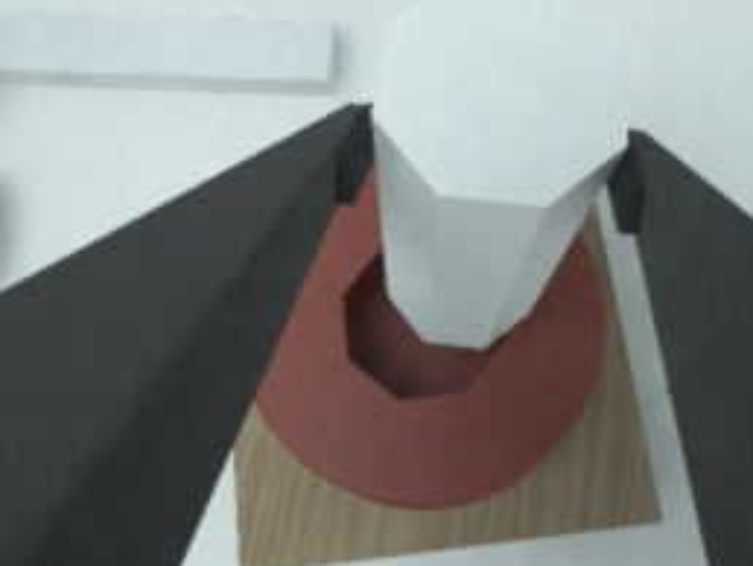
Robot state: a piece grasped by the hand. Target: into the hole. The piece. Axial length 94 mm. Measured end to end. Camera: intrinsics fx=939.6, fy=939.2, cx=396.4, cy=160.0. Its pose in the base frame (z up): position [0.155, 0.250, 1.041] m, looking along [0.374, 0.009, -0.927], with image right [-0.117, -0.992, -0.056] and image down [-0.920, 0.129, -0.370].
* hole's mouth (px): (422, 317)
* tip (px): (461, 275)
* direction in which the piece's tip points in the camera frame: [0.01, 0.35, 0.93]
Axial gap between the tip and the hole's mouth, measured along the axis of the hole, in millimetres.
Hard to tell when looking along the axis: roughly 0 to 7 mm. A side view would settle it.
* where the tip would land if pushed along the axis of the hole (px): (461, 276)
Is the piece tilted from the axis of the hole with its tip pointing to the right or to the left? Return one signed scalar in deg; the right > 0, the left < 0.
-3
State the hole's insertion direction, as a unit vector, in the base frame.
[0.00, 0.00, -1.00]
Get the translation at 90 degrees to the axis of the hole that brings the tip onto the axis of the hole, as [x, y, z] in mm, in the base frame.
[-7.5, 9.2, 0.0]
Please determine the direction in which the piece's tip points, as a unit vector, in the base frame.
[0.02, 0.04, -1.00]
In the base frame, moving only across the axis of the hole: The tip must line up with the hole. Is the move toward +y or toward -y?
+y
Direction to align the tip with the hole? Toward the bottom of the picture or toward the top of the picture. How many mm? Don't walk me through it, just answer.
down, 9 mm
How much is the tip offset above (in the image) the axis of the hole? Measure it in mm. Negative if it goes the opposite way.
9
